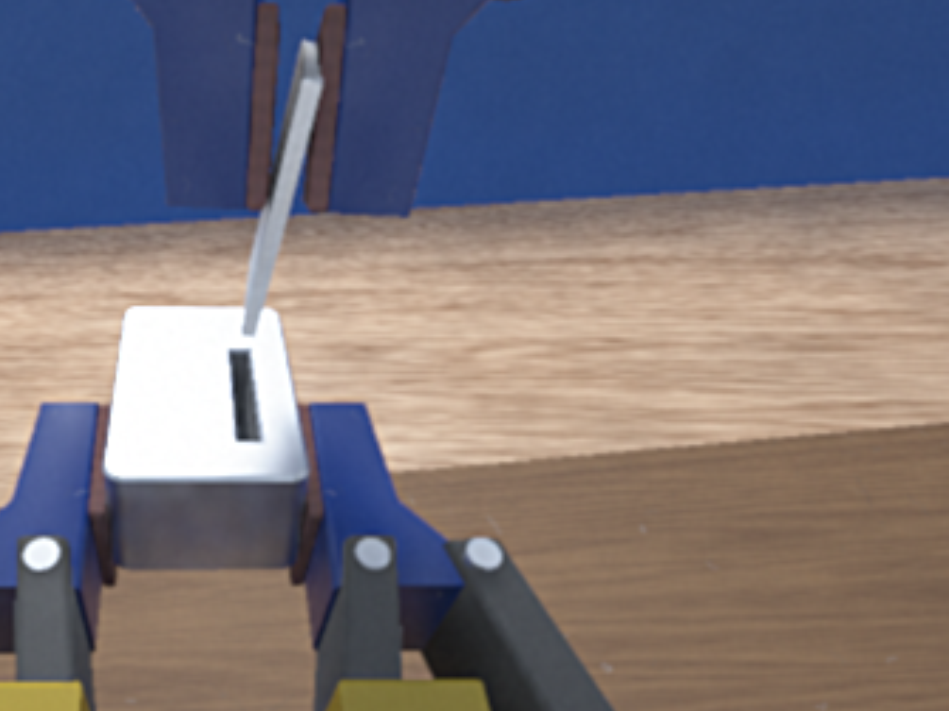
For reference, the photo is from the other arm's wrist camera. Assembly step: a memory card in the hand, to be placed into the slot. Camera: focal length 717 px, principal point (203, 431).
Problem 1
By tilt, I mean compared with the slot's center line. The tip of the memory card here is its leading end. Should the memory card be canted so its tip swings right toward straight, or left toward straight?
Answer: Right
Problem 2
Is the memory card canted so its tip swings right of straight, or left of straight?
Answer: Left
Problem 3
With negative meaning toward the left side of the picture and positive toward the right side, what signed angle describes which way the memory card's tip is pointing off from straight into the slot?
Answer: -9.3°
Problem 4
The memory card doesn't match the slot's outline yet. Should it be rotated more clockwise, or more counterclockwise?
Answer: It should be rotated more counterclockwise.
